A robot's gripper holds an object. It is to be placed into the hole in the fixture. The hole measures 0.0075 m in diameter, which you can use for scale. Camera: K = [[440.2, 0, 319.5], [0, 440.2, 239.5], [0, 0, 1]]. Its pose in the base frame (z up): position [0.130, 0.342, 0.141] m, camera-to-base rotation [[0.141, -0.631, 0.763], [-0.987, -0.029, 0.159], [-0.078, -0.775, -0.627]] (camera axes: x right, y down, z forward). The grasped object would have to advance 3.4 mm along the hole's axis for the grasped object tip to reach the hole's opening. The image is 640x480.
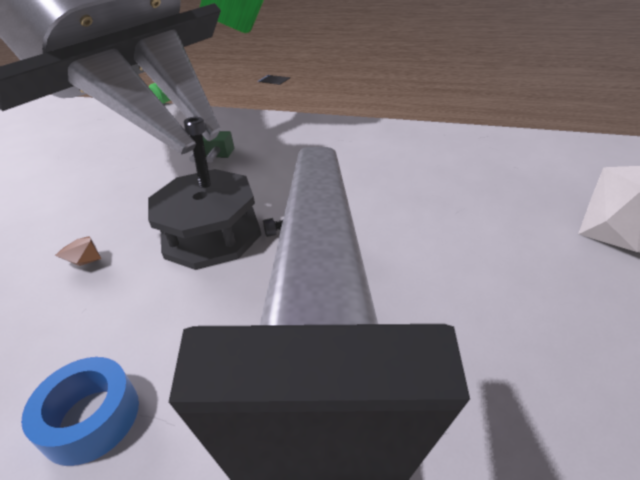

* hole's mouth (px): (199, 195)
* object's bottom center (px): (205, 185)
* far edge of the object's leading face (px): (204, 182)
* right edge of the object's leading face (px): (210, 184)
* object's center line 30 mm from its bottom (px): (194, 128)
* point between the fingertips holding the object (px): (202, 142)
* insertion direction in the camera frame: [0.08, 0.78, 0.63]
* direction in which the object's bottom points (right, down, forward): [0.00, 0.81, 0.59]
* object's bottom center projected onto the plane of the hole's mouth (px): (206, 191)
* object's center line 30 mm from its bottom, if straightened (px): (189, 129)

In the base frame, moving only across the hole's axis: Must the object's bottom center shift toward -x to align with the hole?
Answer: yes

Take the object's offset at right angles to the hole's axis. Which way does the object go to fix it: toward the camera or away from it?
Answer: Toward the camera, 2.8 mm.

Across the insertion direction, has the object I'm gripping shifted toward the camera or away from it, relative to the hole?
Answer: It has shifted away from the camera.

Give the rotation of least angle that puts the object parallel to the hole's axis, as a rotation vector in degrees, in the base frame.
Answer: [-4, -3, 0]

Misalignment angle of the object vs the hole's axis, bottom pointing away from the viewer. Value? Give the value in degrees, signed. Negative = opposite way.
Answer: -1

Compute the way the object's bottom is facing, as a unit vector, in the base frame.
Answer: [-0.06, 0.07, -1.00]
